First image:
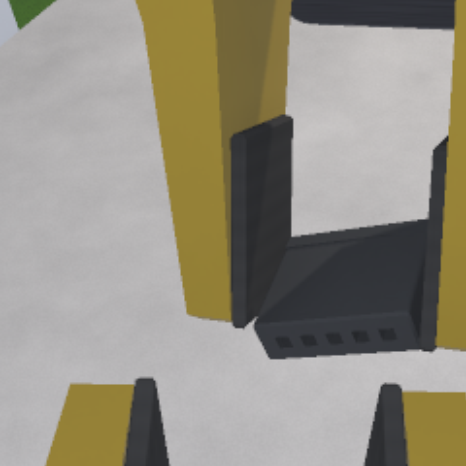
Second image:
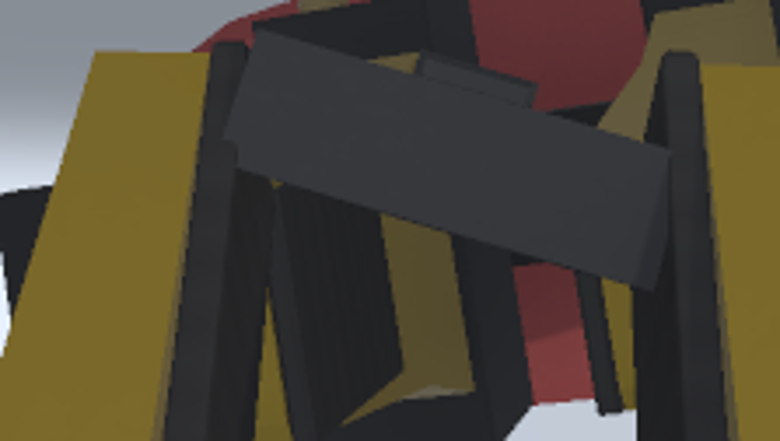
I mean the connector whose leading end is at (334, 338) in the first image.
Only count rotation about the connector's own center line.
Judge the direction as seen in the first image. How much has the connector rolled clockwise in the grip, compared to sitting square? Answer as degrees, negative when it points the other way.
-15

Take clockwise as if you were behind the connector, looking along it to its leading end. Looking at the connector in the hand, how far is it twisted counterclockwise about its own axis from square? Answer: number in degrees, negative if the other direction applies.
-15

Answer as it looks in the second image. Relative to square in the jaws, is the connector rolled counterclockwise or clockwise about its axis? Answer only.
Clockwise

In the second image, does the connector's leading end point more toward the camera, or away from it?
Away
